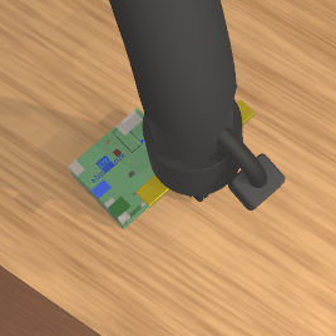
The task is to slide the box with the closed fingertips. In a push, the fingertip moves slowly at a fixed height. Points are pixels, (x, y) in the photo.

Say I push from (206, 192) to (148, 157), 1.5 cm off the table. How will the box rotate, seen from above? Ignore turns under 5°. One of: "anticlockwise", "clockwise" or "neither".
anticlockwise
